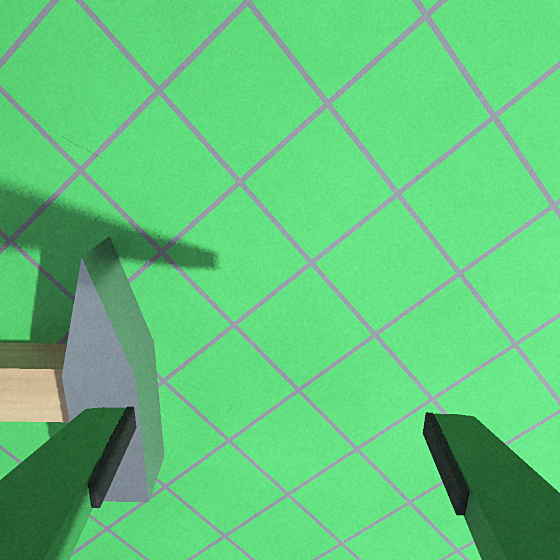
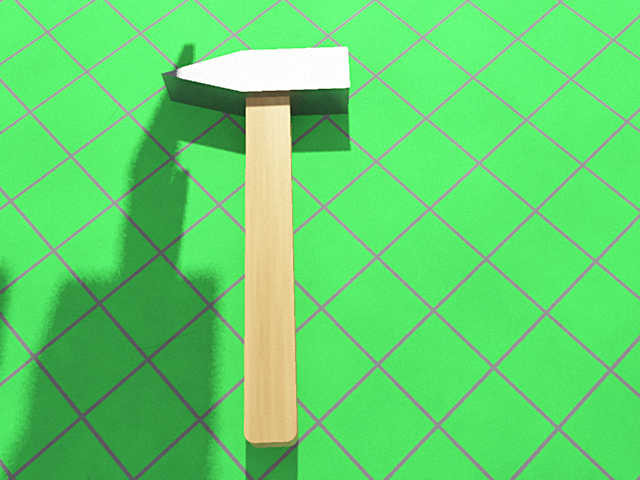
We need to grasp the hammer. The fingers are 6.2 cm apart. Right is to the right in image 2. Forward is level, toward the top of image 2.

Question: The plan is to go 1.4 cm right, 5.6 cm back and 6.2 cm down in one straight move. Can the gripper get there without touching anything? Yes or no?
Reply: Yes
